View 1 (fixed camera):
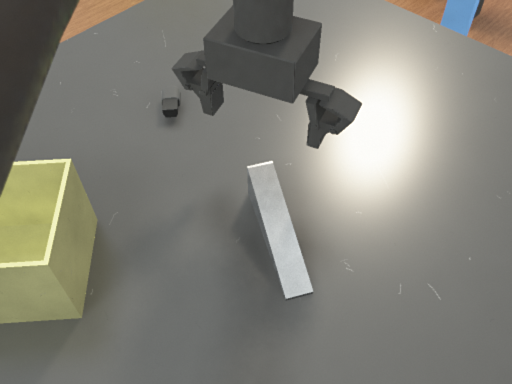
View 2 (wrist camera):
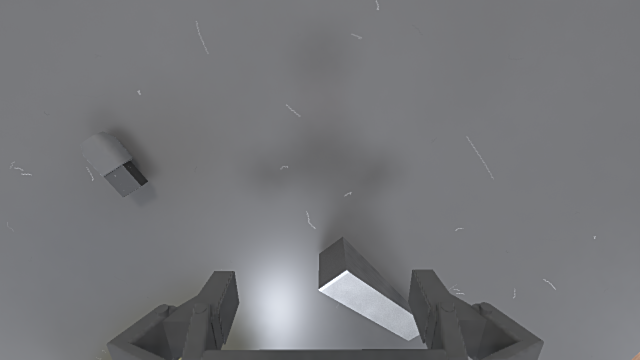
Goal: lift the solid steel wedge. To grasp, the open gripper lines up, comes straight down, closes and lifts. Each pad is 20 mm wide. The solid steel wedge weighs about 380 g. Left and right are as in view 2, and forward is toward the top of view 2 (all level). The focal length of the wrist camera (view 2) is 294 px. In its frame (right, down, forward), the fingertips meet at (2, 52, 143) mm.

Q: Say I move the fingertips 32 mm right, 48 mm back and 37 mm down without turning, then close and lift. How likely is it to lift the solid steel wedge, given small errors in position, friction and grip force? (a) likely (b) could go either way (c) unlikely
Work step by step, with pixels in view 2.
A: Open fingertips: (307, 304) and (433, 303)
Their height above the table: 26 mm
Way in: clear.
The fingers overlap it by 5 mm from their tips.
They meet a corner or a slope.
That's too steep for friction to hold.
Answer: c

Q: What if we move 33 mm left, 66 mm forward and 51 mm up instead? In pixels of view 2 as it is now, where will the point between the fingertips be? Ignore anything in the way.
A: (190, 222)

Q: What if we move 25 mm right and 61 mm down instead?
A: (359, 222)

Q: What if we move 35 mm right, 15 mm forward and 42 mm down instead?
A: (381, 217)

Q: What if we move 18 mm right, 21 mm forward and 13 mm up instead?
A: (367, 269)

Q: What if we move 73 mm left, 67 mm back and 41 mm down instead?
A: (219, 319)

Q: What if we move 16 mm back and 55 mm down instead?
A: (322, 247)

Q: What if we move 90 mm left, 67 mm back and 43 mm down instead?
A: (195, 317)
